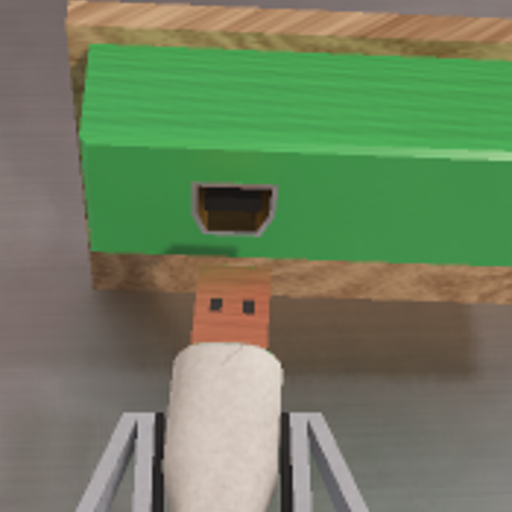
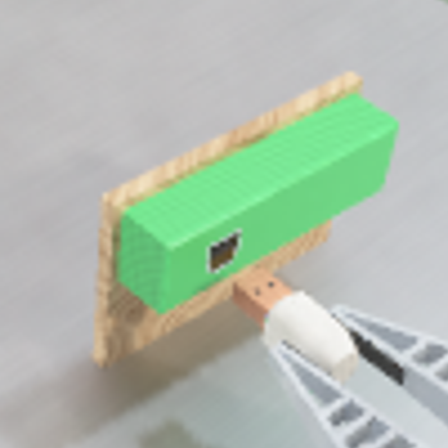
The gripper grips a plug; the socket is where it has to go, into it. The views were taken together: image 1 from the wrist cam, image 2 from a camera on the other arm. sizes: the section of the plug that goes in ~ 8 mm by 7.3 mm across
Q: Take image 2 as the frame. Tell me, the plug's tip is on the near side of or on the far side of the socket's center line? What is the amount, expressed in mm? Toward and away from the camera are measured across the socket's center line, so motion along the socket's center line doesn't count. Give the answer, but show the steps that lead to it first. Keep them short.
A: Image 2: tip at x=245, y=285, socket at x=223, y=253
Image 1: tip at x=235, y=284, socket at x=233, y=209
Let g be the gap along the axis, d the offset away from image 2's camera, and s the offset downward in image 2
s ≈ 2.6 mm
In image 2 it looks 8.0 mm out along the axis: 0.87 g + 0.5 d = 8.0
In image 1 it looks 0.3 mm across the axis (right is positive): 0.62 d - 0.78 s = 0.3
Solving: g = 7.0 mm, d = 3.8 mm
Answer: Far side, 3.8 mm

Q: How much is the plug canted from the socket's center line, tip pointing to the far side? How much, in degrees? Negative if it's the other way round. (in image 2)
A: 2
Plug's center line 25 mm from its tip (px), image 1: x=219, y=481
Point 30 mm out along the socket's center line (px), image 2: x=324, y=330
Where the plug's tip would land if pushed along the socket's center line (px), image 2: x=222, y=267
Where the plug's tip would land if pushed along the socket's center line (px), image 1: x=235, y=235

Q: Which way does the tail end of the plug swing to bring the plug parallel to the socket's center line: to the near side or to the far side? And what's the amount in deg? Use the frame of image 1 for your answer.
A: 0°
